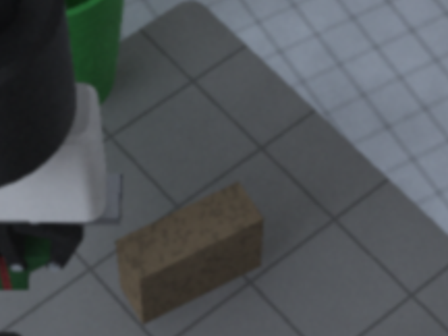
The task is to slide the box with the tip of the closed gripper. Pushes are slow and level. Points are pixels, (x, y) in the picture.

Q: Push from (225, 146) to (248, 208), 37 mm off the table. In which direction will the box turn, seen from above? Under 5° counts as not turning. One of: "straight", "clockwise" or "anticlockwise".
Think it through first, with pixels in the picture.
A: In the picture, it goes mostly down.
The center of mass is at (190, 253). Projected to the push's height, it's at (190, 237).
The push's line passes right of the center of mass.
Pushing down, right of the center of mass, turns it clockwise.
Answer: clockwise
